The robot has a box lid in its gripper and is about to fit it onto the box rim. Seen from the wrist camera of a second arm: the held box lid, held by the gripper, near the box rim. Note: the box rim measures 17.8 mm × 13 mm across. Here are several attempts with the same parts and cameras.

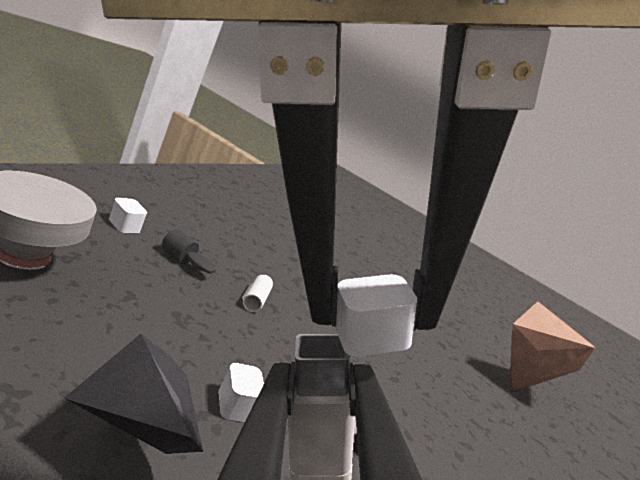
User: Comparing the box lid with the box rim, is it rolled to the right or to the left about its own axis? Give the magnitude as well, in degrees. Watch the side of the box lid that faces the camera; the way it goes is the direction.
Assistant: 12° right

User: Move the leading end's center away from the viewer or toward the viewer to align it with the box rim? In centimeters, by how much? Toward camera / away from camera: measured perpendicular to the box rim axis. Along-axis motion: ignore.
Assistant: 0.1 cm toward

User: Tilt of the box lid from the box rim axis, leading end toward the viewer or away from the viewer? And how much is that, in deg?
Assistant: 0°

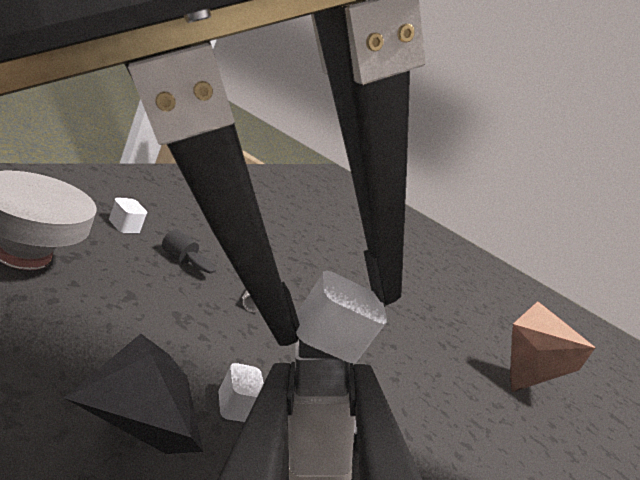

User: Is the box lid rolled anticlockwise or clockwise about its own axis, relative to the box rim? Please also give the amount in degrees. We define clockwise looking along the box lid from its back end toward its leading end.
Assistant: 0°

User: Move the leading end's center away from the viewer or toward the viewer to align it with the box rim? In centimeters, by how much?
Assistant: 0.1 cm away

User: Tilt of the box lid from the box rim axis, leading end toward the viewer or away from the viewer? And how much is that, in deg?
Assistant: 3° toward

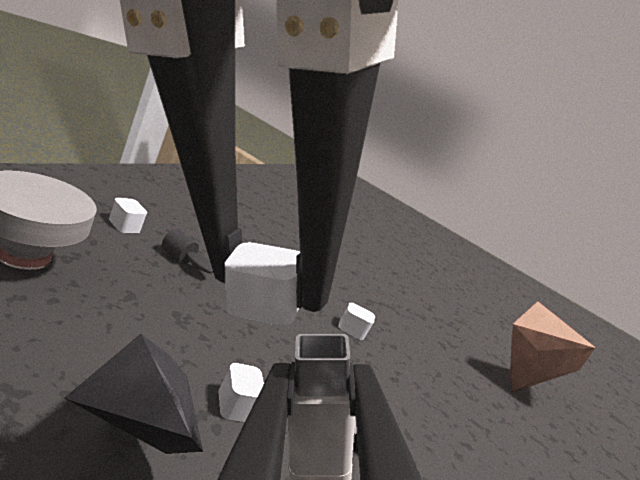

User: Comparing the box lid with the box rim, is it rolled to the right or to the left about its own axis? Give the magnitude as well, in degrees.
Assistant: 13° left

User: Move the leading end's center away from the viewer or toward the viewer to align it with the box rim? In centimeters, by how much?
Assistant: 0.6 cm toward

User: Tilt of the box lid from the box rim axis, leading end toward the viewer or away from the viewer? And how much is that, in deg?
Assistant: 2° away

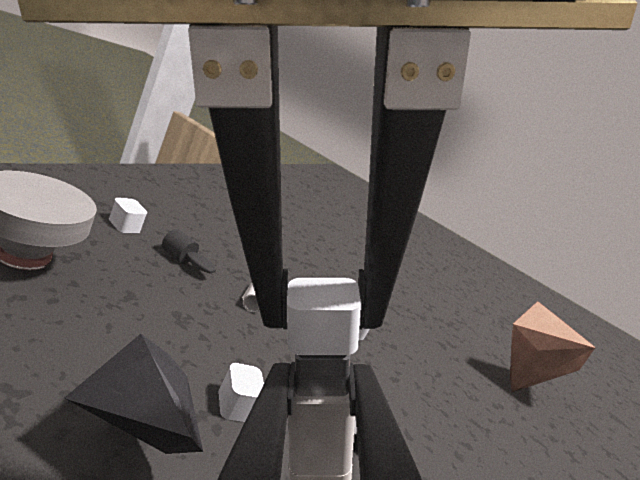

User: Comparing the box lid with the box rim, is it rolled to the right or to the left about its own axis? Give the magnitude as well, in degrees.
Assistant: 0°

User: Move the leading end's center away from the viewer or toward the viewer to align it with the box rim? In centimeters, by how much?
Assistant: 0.0 cm

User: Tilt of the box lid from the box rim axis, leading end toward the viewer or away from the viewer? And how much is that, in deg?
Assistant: 0°

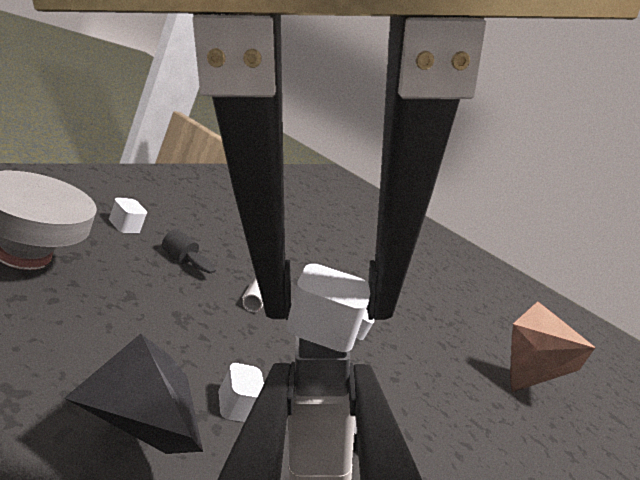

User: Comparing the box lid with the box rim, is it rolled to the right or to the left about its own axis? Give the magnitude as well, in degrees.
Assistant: 14° left

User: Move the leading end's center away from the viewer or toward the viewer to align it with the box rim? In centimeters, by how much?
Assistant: 0.2 cm toward

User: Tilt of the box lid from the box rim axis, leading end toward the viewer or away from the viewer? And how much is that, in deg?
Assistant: 0°

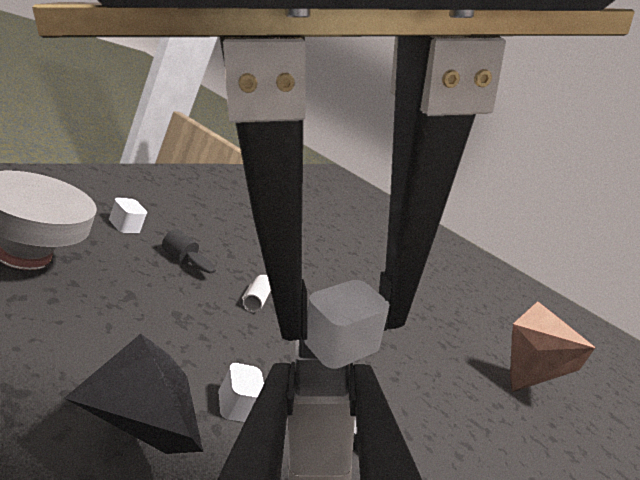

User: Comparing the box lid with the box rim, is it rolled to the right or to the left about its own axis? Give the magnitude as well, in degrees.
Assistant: 34° right

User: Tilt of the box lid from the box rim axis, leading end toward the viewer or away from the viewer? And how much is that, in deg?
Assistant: 2° away

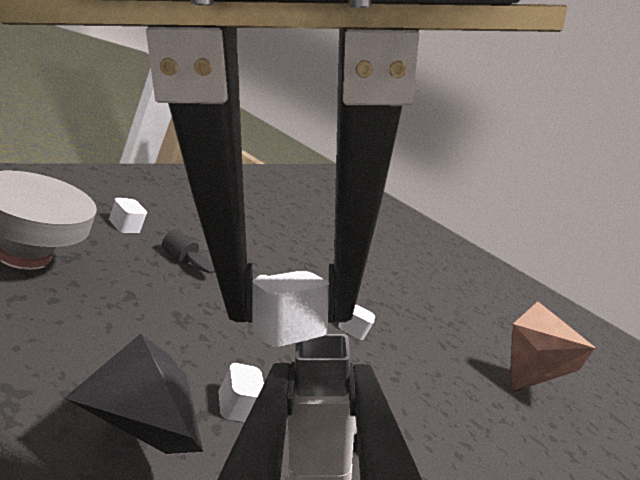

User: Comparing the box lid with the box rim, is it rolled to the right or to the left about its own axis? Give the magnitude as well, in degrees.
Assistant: 32° right

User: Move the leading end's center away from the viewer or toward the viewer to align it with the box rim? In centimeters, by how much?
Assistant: 0.4 cm toward

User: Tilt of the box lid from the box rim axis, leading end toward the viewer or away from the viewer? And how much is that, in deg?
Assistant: 14° toward

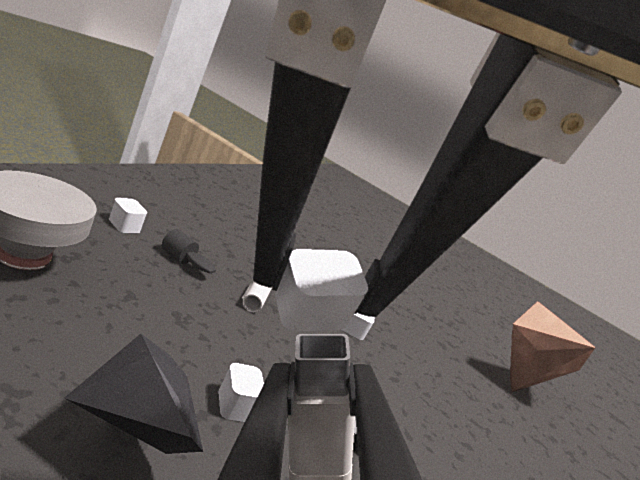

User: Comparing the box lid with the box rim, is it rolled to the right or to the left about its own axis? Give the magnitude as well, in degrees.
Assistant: 17° right

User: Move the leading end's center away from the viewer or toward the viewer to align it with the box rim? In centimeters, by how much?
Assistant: 0.0 cm

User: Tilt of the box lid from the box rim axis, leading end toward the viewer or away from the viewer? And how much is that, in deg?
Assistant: 15° away
